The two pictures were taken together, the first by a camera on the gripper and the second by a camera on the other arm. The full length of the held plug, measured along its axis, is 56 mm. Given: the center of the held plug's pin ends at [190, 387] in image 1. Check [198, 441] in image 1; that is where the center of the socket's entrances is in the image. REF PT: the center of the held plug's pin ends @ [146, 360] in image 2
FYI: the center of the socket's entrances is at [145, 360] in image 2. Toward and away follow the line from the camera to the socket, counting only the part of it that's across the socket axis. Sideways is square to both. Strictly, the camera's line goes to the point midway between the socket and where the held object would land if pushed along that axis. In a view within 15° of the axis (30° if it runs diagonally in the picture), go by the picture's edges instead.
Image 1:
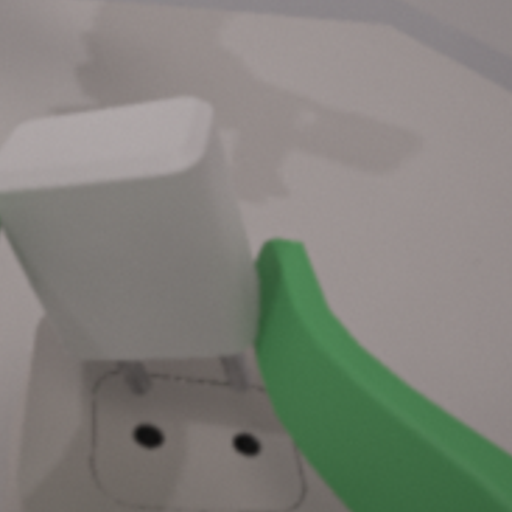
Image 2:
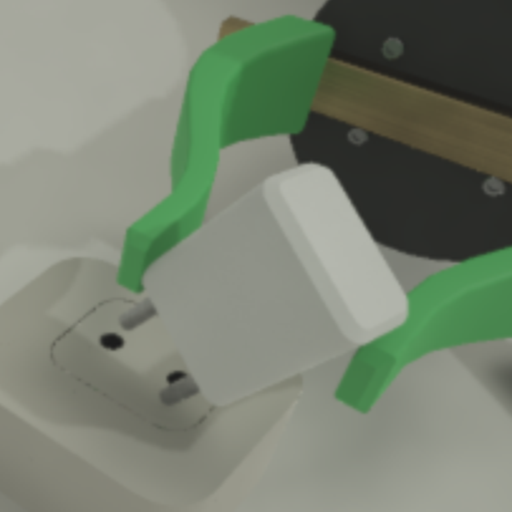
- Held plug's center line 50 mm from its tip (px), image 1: [104, 170]
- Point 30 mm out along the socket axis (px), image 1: [258, 336]
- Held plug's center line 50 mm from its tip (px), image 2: [317, 261]
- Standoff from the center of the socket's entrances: 8 mm
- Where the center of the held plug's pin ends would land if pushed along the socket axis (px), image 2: [140, 383]
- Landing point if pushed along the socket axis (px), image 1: [178, 410]
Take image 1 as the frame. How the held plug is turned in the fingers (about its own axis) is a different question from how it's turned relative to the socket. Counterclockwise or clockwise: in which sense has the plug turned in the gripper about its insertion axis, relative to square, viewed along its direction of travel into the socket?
Clockwise
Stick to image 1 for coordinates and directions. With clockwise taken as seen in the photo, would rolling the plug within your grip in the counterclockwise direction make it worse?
No
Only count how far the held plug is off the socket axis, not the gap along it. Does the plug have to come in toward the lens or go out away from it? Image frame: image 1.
in
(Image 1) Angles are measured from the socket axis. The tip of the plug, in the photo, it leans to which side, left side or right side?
right
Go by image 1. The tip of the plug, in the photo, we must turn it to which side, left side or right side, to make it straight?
left
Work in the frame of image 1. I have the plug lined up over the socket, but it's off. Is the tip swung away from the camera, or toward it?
Away from the camera.
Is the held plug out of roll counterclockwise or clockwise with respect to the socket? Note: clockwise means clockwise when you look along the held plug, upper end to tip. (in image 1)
Clockwise
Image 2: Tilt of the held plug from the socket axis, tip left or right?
Left
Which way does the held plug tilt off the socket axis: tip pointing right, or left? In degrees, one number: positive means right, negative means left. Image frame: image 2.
-28
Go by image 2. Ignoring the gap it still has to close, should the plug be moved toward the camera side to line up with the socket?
No
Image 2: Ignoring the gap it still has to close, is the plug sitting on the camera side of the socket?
Yes
